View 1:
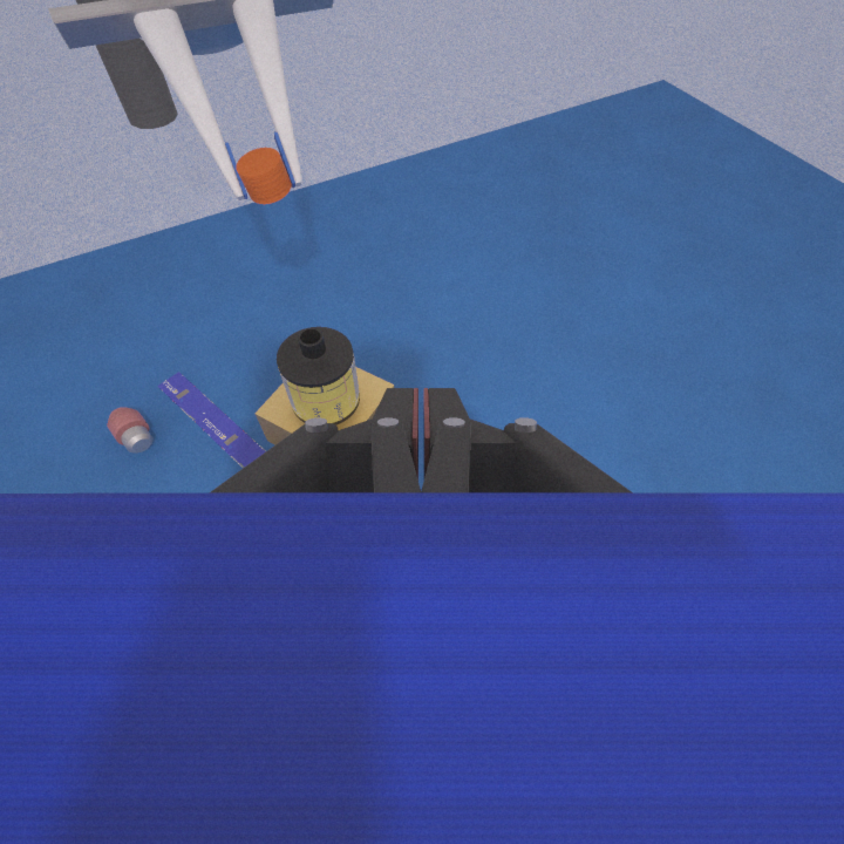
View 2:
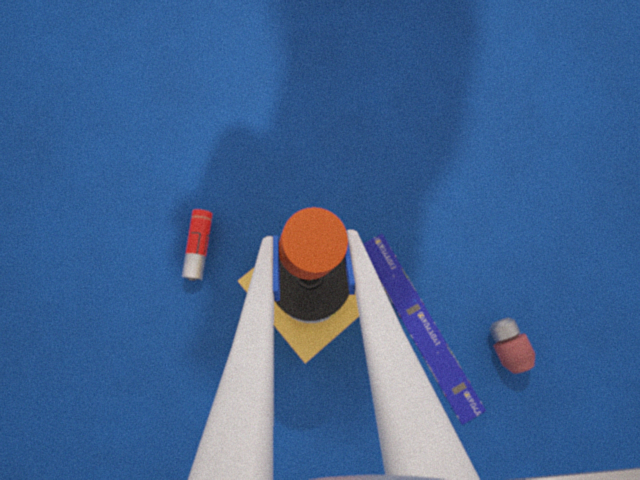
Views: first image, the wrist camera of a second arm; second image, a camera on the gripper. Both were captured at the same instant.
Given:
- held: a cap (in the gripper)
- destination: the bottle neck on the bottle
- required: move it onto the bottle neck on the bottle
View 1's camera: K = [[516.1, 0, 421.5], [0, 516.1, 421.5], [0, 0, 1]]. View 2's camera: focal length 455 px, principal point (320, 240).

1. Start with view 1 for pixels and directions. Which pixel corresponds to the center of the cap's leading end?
(270, 189)
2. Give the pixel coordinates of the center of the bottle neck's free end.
(310, 336)
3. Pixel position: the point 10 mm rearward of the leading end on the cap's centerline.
(261, 169)
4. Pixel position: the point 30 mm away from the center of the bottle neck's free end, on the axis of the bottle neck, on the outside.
(301, 298)
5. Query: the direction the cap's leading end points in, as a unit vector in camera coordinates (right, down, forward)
[0.14, 0.48, 0.87]
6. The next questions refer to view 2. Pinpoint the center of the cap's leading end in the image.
(308, 249)
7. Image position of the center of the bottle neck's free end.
(309, 273)
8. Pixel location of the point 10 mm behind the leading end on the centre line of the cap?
(313, 242)
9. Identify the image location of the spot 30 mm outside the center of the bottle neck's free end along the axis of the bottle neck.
(308, 264)
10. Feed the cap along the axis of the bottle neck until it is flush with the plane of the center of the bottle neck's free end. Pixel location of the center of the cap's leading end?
(312, 282)
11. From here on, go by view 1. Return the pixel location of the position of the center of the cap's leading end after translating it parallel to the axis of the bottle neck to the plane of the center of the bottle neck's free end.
(306, 331)
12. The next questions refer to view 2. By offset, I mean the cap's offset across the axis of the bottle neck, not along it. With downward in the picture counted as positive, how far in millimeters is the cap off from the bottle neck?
+4.6 mm
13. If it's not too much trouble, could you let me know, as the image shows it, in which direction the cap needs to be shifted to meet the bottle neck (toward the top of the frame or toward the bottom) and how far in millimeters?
Toward the top of the frame, 4.6 mm
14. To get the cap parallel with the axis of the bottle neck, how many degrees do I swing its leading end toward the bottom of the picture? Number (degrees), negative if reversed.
-2
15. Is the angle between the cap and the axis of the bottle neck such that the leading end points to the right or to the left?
left
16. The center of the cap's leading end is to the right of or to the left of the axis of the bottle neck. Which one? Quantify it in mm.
1.3 mm right
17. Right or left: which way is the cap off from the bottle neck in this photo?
It's off to the right.
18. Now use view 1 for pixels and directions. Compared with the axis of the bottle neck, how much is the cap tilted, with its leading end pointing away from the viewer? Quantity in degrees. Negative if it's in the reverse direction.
2
